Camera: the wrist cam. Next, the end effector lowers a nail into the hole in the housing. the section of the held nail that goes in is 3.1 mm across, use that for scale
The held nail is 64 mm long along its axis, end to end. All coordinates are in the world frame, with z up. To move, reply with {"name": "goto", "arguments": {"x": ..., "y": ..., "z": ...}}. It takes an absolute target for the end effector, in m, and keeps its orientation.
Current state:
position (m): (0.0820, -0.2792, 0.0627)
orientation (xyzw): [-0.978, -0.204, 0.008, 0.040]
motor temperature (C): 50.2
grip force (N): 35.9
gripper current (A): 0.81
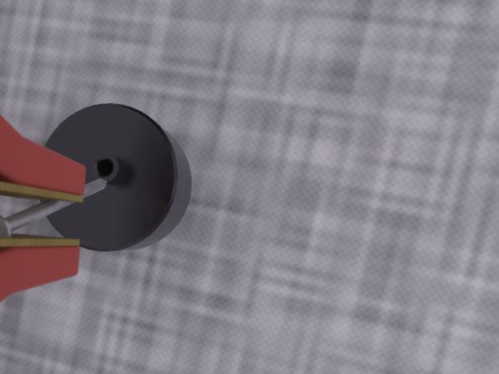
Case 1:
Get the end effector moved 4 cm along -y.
{"name": "goto", "arguments": {"x": 0.0820, "y": -0.3192, "z": 0.0627}}
